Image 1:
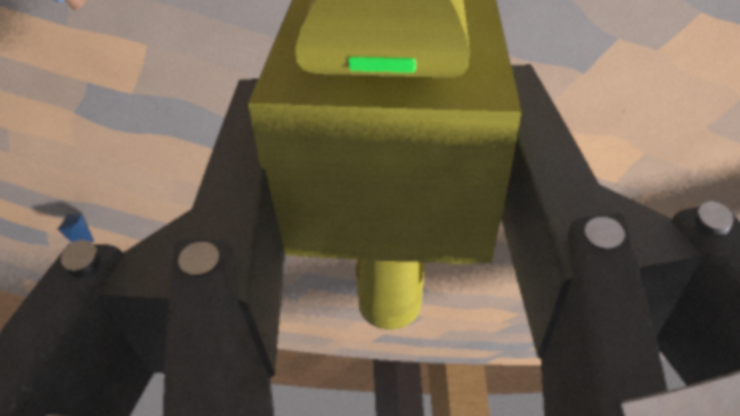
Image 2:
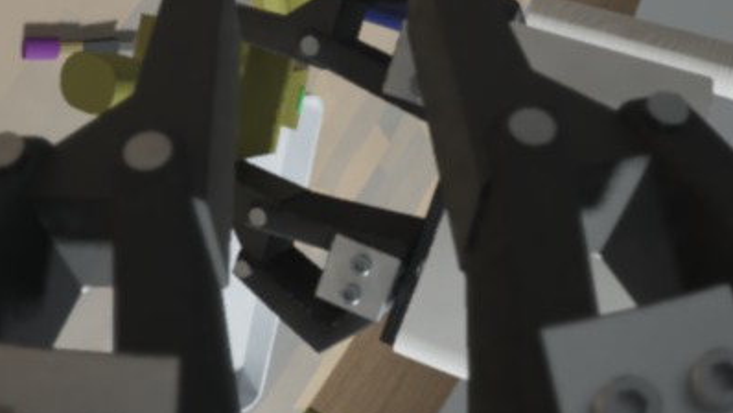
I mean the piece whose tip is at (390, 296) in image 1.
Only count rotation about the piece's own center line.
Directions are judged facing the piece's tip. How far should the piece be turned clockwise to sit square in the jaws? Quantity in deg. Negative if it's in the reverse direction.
6.3
